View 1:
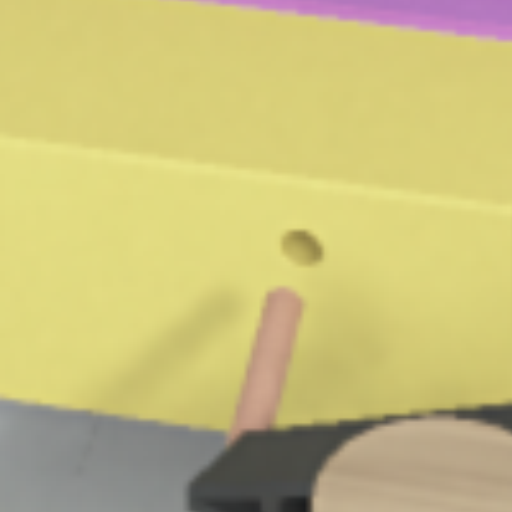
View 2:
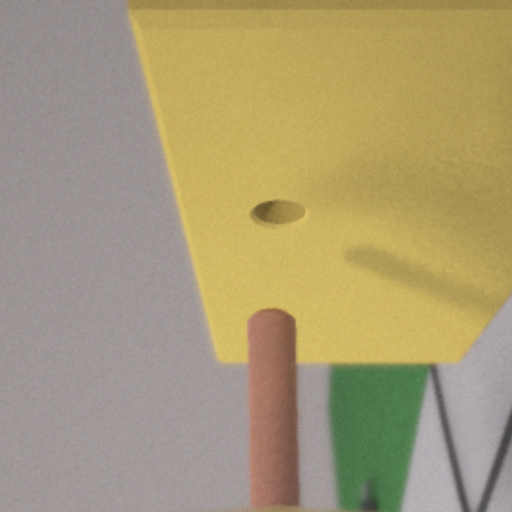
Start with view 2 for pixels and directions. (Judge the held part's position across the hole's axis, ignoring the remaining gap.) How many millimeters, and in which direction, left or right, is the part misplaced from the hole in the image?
1 mm, left

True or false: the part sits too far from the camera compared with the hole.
False

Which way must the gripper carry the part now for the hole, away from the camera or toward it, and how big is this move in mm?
Away from the camera, 1 mm.

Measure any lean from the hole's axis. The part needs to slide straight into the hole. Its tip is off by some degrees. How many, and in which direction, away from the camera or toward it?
5 degrees, away from the camera.

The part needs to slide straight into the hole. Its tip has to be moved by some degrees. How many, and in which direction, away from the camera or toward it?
5 degrees, toward the camera.
